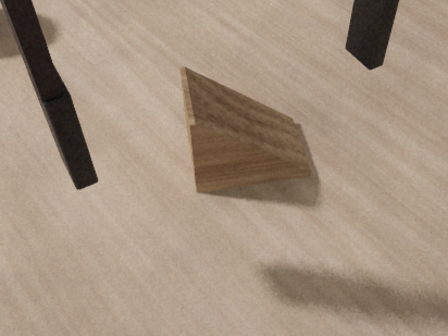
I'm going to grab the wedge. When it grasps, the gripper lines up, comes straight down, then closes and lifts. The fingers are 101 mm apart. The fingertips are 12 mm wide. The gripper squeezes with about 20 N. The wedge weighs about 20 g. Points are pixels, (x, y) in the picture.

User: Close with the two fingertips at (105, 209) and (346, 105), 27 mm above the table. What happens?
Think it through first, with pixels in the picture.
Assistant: Way in: clear.
The fingers overlap it by 5 mm from their tips.
They meet a corner or a slope.
That's too steep for friction to hold.
Answer: It slips out as the fingers close.
